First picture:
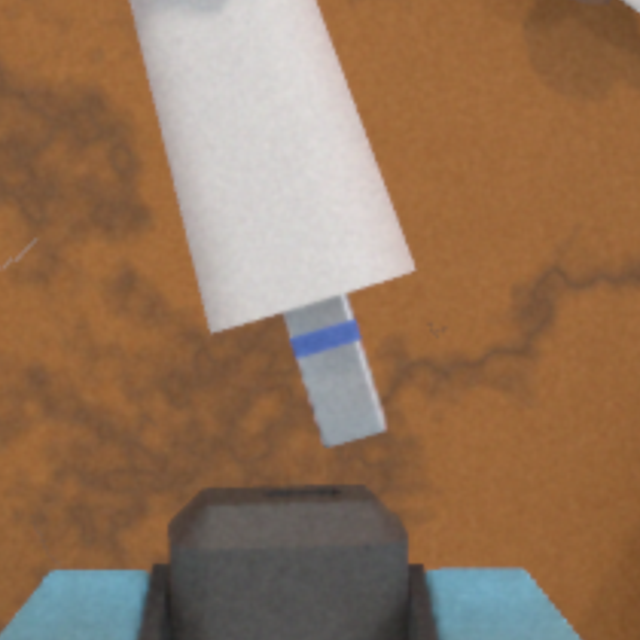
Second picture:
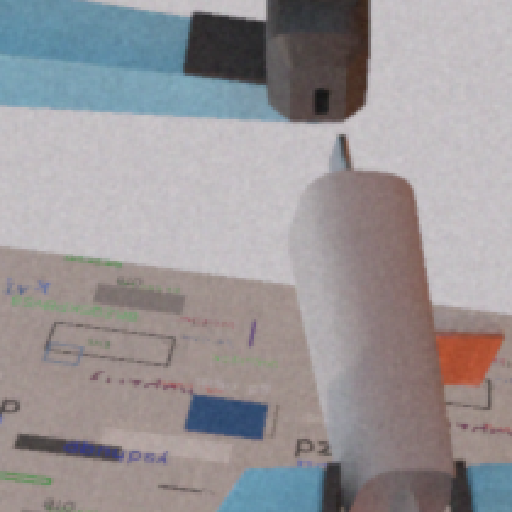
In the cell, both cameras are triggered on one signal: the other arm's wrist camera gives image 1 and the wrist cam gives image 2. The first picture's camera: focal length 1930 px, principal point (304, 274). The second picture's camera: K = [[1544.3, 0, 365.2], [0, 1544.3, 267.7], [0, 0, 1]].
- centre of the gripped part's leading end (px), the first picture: (356, 438)
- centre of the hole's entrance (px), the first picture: (302, 492)
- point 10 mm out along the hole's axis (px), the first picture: (300, 340)
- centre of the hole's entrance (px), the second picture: (321, 101)
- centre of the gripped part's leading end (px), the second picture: (337, 148)
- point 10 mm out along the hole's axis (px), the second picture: (321, 194)
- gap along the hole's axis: 3.2 mm
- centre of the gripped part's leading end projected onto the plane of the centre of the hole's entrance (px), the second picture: (337, 120)
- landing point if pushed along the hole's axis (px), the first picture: (356, 486)
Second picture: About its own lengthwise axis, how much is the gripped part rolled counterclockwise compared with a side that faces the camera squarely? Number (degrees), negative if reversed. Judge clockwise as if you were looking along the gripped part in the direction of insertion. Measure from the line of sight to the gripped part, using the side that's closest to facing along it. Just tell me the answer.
-21
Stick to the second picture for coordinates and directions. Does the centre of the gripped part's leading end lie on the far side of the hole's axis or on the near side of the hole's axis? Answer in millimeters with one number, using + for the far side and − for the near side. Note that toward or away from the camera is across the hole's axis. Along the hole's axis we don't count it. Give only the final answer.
3.8
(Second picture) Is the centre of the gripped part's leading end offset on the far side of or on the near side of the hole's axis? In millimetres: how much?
far side, 3.8 mm
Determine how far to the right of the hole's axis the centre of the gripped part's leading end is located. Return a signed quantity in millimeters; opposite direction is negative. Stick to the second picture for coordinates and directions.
1.6
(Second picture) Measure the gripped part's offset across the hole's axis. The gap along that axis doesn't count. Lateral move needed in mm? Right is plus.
-1.6 mm
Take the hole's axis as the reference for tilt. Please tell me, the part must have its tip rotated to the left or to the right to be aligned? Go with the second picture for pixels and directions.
To the right.
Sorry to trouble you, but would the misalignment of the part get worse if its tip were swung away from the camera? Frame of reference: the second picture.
Yes
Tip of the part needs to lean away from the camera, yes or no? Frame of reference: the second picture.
No
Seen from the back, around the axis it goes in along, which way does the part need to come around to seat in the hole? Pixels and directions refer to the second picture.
Counterclockwise
